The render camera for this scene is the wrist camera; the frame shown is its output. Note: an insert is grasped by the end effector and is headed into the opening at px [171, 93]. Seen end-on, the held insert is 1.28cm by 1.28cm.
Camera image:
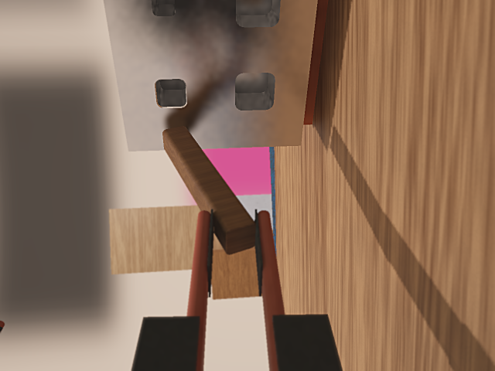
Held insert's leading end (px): (175, 138)
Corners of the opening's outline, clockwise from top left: (155, 80), (184, 79), (186, 106), (158, 107)
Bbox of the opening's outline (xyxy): [155, 79, 186, 107]
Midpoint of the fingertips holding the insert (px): (234, 223)
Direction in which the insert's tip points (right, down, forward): [-0.43, -0.54, 0.72]
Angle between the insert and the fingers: 24°
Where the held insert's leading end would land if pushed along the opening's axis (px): (175, 132)
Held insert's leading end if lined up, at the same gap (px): (170, 98)

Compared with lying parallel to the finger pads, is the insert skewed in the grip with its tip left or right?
Left

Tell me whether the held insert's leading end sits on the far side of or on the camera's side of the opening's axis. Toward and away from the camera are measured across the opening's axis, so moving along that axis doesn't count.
Far side

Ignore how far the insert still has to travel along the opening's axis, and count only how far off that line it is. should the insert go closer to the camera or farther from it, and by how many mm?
closer to the camera, 21.6 mm

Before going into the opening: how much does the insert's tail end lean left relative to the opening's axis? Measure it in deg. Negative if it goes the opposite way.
-19

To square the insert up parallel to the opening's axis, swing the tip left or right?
Right
